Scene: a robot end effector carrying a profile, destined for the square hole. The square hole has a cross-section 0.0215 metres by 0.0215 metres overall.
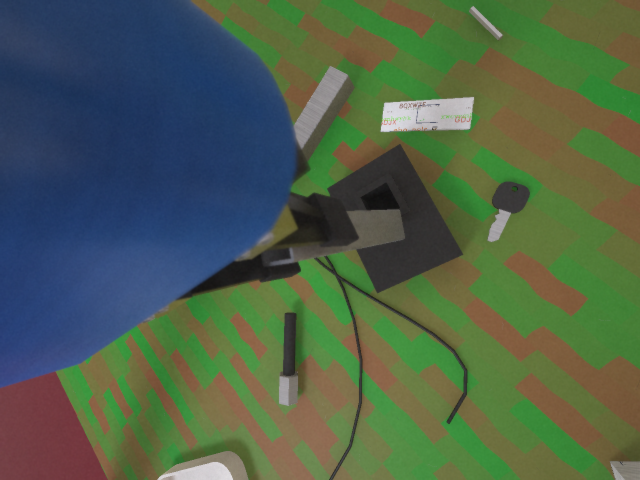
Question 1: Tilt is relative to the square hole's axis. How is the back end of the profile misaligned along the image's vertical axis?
Tilted down
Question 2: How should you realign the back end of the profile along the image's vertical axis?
Tilt it up
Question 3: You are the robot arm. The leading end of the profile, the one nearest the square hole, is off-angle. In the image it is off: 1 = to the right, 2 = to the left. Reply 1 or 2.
1
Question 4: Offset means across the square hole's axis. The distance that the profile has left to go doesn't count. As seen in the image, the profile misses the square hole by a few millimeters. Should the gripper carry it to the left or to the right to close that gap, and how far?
To the left, 8.2 mm
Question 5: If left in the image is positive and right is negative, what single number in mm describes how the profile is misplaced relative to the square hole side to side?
-8.2 mm
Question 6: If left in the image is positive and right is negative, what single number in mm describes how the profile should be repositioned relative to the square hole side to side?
+8.2 mm
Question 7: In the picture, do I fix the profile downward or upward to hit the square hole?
Fix it upward in the picture.
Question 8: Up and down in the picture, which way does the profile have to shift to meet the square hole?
Up
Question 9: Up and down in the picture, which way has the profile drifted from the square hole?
Down
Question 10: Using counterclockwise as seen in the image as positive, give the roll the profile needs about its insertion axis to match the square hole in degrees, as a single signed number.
18
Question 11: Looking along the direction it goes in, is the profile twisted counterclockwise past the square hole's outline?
No.
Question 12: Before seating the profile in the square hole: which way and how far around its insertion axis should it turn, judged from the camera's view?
counterclockwise 18°
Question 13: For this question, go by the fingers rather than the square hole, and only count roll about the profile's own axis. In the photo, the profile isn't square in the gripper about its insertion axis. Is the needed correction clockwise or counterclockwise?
Counterclockwise
